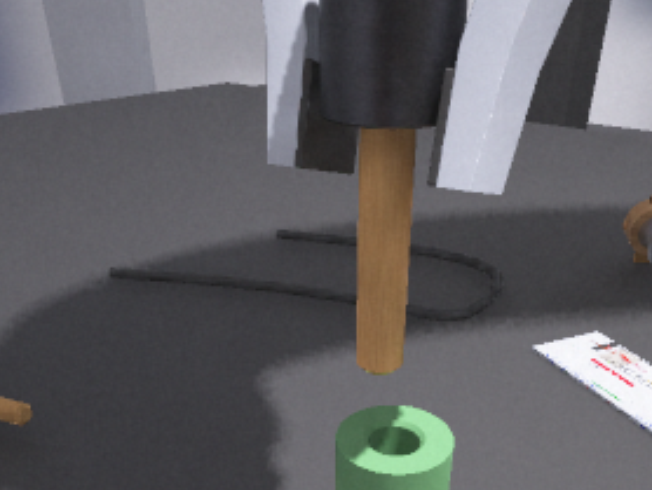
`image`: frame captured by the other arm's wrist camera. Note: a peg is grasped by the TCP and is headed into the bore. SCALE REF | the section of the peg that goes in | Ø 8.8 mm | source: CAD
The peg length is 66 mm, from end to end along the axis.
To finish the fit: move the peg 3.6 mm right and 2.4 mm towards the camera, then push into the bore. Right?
Yes. It's already straight, so go ahead.
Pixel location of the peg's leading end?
(379, 367)
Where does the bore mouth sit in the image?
(394, 437)
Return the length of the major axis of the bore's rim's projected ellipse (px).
53
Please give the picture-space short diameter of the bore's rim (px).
31
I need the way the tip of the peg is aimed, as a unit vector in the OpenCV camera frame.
[0.00, 0.83, 0.55]
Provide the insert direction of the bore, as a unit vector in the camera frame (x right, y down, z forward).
[0.00, 0.83, 0.55]
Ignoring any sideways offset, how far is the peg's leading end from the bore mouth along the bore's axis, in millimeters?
14.3 mm
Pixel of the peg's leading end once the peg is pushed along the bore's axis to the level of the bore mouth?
(376, 429)
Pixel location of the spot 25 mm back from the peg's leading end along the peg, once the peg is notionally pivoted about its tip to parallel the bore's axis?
(384, 238)
